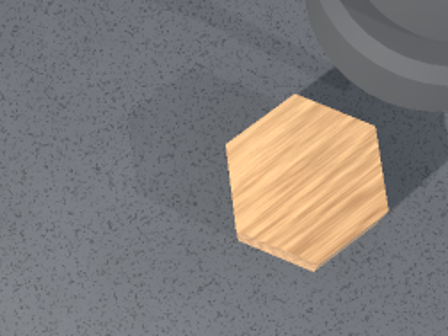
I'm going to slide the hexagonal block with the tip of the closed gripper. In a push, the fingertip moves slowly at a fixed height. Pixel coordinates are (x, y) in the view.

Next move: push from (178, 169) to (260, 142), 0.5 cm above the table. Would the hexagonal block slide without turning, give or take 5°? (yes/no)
no
